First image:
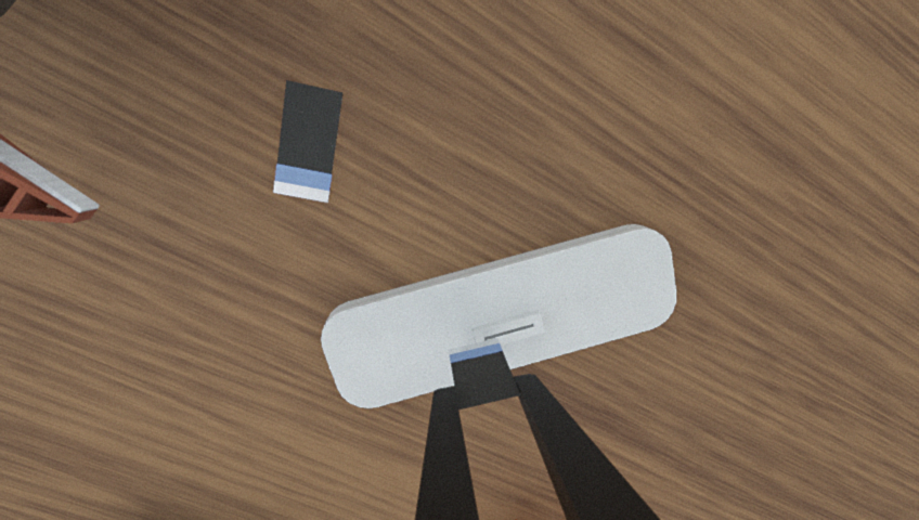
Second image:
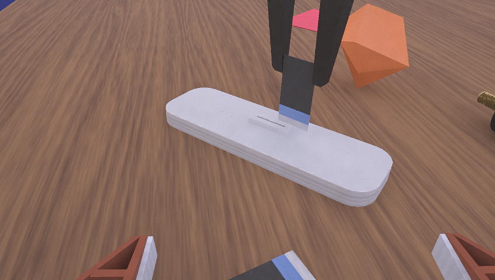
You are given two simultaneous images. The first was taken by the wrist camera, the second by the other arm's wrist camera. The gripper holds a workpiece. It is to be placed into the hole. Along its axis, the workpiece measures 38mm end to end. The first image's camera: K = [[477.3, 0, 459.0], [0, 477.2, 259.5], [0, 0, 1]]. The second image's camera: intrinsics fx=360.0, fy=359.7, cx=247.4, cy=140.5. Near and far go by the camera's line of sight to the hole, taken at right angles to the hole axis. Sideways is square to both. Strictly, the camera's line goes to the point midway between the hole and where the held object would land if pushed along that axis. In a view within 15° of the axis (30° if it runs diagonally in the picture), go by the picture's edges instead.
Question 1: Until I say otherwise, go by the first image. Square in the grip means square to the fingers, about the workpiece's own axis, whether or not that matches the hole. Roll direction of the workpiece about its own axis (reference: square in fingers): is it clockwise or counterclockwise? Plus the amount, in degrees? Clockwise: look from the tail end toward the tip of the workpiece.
counterclockwise, 5 deg
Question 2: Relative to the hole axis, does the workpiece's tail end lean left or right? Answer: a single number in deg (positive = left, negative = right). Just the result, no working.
1
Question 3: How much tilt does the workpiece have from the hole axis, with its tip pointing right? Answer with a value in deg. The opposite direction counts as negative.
1
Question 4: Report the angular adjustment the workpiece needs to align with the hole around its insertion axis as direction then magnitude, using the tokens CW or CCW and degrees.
CCW 3
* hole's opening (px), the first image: [509, 332]
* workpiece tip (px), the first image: [473, 344]
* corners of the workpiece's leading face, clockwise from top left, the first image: [448, 349], [497, 338], [498, 340], [448, 351]
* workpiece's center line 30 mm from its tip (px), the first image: [485, 387]
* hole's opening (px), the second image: [270, 120]
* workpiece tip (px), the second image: [292, 125]
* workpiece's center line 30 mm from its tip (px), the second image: [298, 74]
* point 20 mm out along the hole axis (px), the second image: [272, 89]
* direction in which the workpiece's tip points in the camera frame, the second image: [-0.03, 0.82, 0.57]
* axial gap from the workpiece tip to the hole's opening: 3 mm
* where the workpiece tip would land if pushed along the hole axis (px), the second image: [292, 129]
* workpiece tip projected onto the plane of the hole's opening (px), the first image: [472, 341]
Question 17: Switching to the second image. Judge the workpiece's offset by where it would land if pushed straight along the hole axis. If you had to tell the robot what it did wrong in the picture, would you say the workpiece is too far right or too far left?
I'd say it's too far right.
